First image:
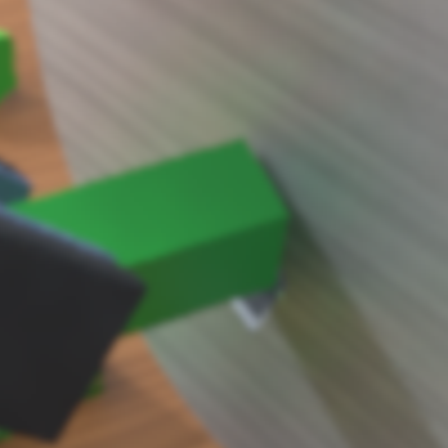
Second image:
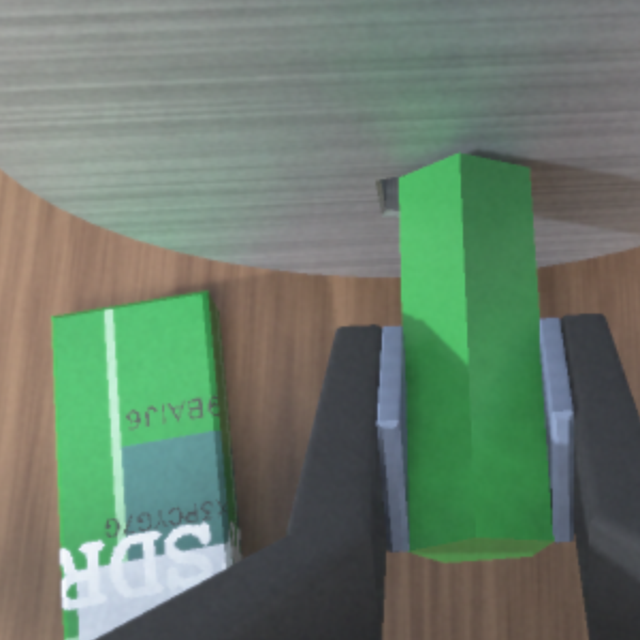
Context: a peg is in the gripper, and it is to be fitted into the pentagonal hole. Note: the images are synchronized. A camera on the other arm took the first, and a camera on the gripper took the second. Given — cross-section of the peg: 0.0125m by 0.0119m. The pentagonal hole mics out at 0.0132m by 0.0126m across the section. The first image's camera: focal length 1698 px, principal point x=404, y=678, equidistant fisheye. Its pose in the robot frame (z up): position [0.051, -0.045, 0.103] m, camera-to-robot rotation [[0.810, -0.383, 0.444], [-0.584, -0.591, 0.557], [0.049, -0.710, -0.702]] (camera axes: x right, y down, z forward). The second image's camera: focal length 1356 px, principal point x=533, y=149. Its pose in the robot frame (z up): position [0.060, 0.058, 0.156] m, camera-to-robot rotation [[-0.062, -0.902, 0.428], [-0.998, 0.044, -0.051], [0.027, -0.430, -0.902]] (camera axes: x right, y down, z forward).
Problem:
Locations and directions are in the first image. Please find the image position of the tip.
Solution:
x=247, y=211

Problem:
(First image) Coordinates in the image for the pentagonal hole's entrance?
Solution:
x=238, y=247

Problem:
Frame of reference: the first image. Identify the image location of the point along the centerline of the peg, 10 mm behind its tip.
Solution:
x=137, y=245

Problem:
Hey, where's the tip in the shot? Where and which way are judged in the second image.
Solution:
x=466, y=181

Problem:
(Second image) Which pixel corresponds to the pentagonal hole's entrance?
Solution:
x=439, y=195

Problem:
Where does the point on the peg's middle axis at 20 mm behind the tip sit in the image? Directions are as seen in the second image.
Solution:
x=475, y=383

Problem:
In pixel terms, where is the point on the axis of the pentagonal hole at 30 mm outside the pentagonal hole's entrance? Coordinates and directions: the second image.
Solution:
x=450, y=499

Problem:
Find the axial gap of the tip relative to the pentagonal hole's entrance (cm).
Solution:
0.07 cm

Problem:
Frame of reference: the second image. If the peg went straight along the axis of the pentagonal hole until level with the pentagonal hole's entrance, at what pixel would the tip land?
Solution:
x=466, y=174

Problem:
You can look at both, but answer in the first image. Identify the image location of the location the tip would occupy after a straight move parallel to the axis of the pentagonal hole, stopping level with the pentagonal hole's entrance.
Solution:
x=255, y=209

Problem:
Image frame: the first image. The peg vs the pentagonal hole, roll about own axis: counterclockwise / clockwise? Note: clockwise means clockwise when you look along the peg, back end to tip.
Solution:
counterclockwise

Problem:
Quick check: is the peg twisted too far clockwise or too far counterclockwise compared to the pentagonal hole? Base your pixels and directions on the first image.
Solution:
counterclockwise

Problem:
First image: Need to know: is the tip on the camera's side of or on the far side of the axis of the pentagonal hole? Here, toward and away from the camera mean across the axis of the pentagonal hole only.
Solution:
camera's side

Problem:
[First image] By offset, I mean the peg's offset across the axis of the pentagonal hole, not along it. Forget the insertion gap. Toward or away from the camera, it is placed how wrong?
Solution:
Too much toward the camera

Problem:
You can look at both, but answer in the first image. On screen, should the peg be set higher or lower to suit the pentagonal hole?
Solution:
lower

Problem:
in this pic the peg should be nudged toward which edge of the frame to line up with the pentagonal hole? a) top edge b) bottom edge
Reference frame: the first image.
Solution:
b
